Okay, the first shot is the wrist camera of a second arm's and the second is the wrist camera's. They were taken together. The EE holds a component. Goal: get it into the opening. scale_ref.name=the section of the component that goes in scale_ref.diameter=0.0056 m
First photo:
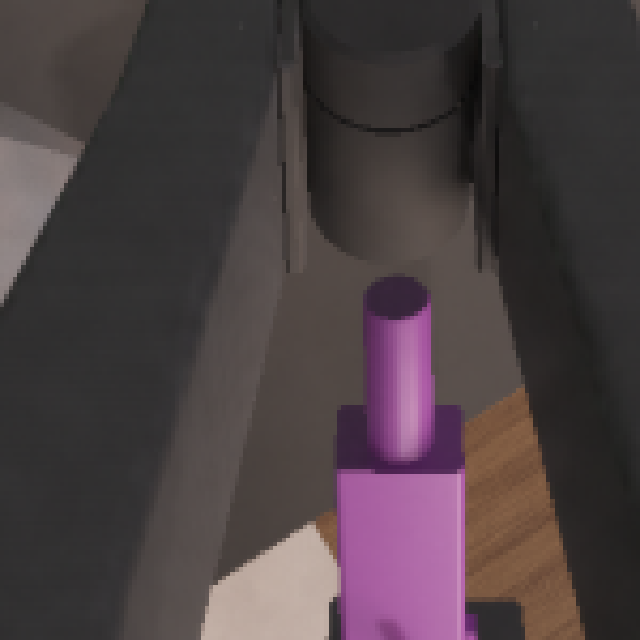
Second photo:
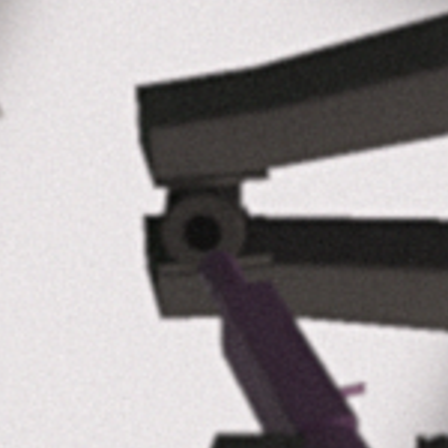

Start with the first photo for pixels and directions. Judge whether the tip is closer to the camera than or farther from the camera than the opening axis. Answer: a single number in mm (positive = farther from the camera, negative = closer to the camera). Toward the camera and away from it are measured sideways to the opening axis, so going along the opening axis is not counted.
-2.4
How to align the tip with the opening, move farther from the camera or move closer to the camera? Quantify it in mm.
2.4 mm farther
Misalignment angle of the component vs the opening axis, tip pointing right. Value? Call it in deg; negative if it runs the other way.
-1
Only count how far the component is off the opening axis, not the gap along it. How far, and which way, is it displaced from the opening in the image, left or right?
0.6 mm right
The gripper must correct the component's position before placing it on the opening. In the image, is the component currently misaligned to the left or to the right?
To the right
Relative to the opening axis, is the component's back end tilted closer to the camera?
Yes
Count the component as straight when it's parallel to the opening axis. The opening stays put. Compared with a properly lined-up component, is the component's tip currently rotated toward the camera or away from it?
The tip is rotated 16° away from the camera.
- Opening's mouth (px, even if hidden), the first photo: [389, 198]
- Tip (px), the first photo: [396, 297]
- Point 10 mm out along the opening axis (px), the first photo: [388, 272]
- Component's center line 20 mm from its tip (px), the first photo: [400, 481]
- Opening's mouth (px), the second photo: [201, 233]
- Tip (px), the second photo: [216, 267]
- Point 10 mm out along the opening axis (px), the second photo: [199, 263]
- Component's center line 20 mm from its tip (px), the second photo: [256, 336]
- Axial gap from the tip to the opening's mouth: 9.9 mm
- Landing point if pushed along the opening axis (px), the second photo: [218, 237]
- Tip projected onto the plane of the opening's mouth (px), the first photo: [397, 224]
